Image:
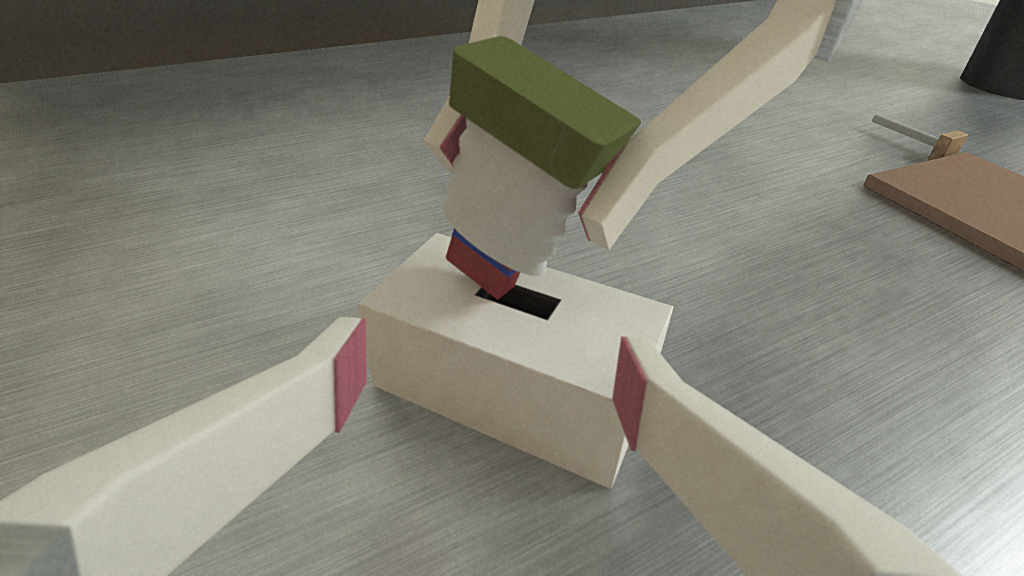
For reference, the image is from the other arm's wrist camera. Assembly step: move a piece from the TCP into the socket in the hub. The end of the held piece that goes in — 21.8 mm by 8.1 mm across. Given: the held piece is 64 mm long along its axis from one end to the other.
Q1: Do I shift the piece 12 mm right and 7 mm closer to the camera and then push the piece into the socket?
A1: No. Swing the piece's top 15 degrees left and 7 degrees farther from the camera, pivoting on its tip. Twist it 9 degrees counterclockwise, as seen from its top. Then make that move, and push it straight in.

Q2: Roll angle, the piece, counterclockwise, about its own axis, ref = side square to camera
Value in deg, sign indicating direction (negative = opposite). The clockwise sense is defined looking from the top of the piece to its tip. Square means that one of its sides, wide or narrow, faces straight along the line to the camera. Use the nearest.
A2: -25

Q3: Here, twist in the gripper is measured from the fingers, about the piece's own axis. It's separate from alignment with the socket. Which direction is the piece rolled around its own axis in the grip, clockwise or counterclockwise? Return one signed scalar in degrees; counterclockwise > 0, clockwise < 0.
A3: 0

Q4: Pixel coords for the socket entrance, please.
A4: (517, 297)

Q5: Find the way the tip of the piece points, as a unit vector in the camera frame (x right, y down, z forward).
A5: [-0.29, 0.67, 0.68]

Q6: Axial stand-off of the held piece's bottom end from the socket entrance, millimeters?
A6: 3 mm

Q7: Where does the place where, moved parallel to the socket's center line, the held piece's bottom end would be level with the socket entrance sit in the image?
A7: (479, 282)

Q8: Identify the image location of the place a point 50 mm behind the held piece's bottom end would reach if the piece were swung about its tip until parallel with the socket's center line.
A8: (477, 117)

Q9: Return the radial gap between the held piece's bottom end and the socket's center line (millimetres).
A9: 14 mm
